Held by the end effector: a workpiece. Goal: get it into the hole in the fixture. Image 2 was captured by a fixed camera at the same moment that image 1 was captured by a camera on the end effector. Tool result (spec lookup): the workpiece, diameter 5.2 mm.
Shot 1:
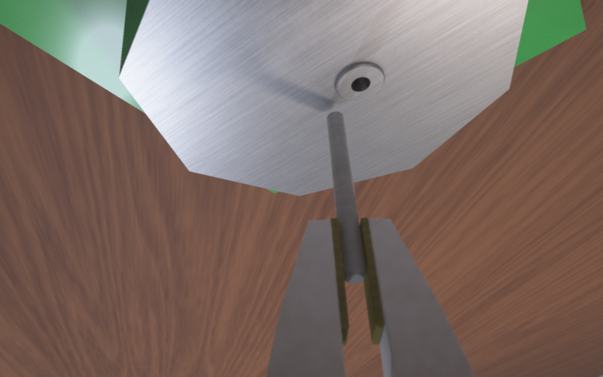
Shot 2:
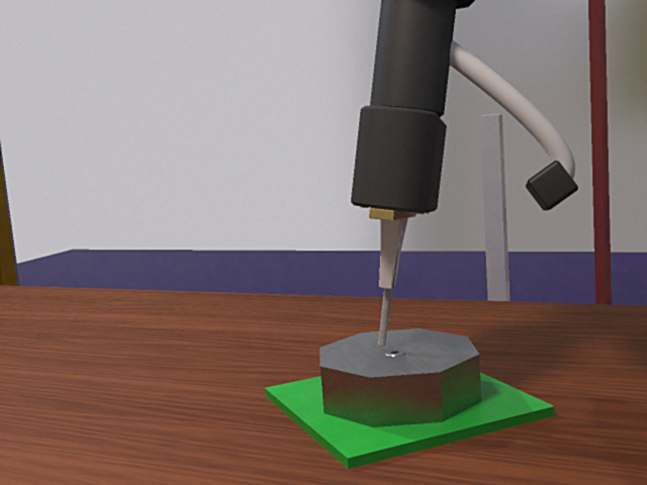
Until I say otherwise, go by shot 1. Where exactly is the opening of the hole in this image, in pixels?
[360, 84]

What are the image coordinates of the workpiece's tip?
[335, 116]

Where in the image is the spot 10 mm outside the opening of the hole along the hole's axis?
[368, 110]

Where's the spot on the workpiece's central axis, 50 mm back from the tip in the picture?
[352, 261]

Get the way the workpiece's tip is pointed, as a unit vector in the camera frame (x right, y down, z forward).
[-0.03, -0.73, 0.68]

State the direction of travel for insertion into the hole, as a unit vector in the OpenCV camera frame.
[-0.14, -0.82, 0.55]

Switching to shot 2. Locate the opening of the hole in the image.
[394, 352]

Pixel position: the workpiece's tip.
[381, 346]

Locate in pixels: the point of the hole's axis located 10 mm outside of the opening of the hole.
[394, 337]

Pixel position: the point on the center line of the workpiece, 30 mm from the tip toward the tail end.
[386, 302]

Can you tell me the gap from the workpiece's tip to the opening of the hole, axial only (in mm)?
2.2 mm

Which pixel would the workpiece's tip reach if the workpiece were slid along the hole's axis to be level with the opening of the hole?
[381, 349]

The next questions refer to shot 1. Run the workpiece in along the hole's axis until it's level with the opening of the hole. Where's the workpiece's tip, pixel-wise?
[333, 111]

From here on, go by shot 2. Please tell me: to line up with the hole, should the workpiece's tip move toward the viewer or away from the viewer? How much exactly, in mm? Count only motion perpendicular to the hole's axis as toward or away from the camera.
toward, 8.4 mm

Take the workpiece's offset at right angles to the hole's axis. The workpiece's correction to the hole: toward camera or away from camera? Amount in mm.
Toward camera, 8.4 mm.

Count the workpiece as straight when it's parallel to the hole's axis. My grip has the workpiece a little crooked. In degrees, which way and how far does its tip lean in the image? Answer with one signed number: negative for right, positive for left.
10.0°

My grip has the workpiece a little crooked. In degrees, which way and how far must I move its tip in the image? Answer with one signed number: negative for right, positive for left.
-10.0°
